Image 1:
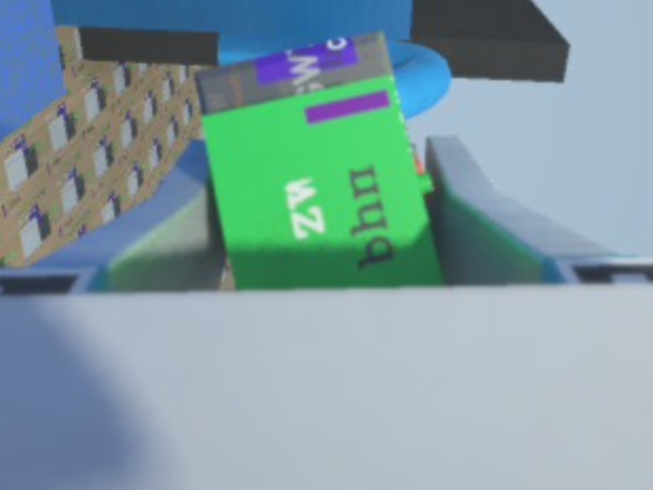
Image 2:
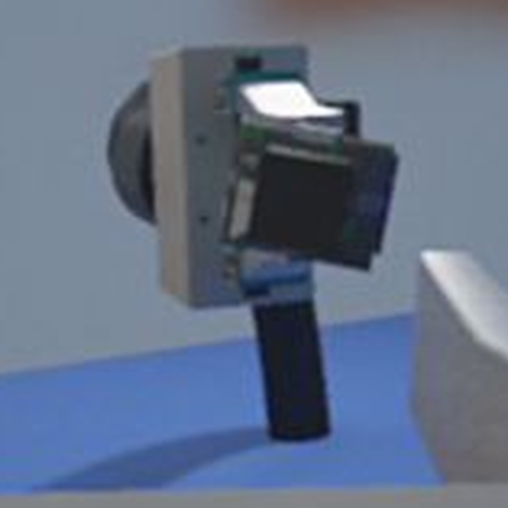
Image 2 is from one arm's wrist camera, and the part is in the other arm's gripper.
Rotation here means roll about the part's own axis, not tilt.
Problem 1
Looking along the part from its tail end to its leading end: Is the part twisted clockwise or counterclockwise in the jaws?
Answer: Counterclockwise
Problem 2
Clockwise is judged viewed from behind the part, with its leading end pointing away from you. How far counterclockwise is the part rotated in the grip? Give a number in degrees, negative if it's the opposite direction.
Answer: 12.0
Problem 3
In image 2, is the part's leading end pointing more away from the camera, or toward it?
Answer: Toward
